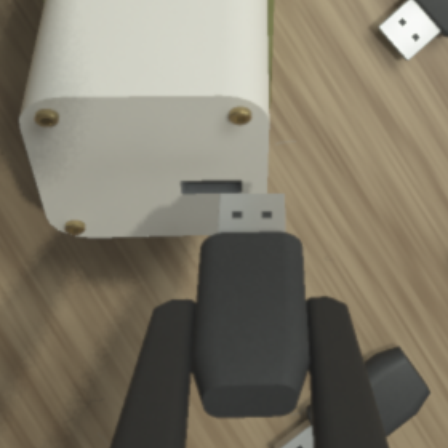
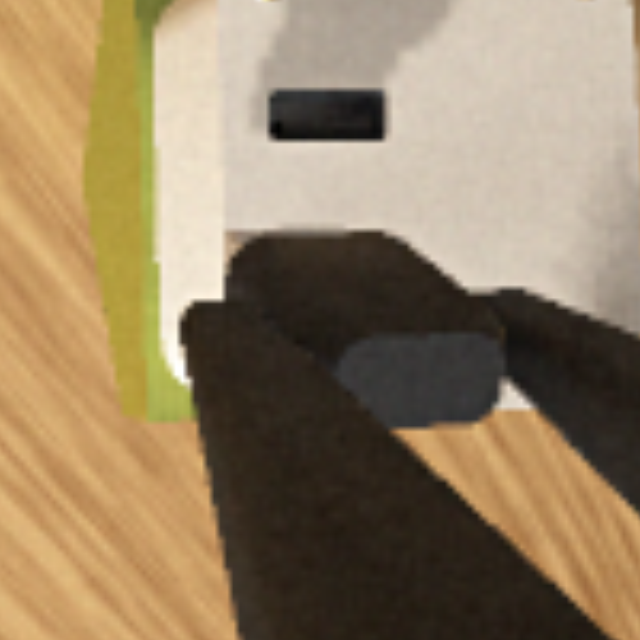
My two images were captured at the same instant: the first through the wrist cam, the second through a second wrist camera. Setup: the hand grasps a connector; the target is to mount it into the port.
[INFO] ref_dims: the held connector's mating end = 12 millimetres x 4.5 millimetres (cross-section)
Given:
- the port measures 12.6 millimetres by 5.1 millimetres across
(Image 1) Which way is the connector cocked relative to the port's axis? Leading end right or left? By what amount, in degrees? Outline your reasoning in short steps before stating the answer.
Leading end at (252, 201)
30 mm back along its center line: (250, 337)
If it were straight, that would be at (252, 365)
The difference has a component of 3.1 px left
At about 6.28 px/mm, that's 3.1 / 6.28 = 0.5 mm
Its tail end leans asin(0.5 / 30) = 1° that way, so its leading end points right
=> 1° right
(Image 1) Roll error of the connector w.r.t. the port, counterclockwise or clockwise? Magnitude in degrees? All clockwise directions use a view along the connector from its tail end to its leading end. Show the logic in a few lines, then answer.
Across its leading end, its midline runs from (219, 202) to (284, 201)
Matched to the port, that would run from (219, 202) to (284, 201)
So it's rolled about 0°
=> 0°
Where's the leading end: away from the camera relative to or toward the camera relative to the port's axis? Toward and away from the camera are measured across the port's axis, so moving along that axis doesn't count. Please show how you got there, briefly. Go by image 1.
Image 1: leading end at (252, 201), port at (211, 187)
Image 2: leading end at (285, 251), port at (329, 115)
Let g be the gap along the axis, d the offset away from image 1's camera, and s the offset to the right in image 1
s ≈ 7.9 mm
In image 1 it looks 2.6 mm out along the axis: 0.85 g + 0.53 d - 0.01 s = 2.6
In image 2 it looks 10.9 mm across the axis (down is positive): -0.95 d - 0.31 s = 10.9
Solving: g = 11.9 mm, d = -14.1 mm
=> toward
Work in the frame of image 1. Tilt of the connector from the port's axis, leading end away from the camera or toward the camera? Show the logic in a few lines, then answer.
If it were straight, the connector would be seen about 59° from end-on
It's seen about 43° from end-on
Its tail end leans 59 - 43 = 16° toward the camera, so its leading end points away from the camera
=> away
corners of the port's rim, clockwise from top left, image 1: (179, 180), (242, 179), (242, 193), (181, 194)
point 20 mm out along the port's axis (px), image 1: (208, 279)
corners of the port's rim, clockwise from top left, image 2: (268, 91), (386, 89), (388, 139), (270, 141)
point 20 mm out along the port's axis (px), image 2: (386, 96)
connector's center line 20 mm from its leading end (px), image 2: (344, 307)
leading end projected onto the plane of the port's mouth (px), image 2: (256, 254)
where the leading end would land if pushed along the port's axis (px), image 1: (251, 147)
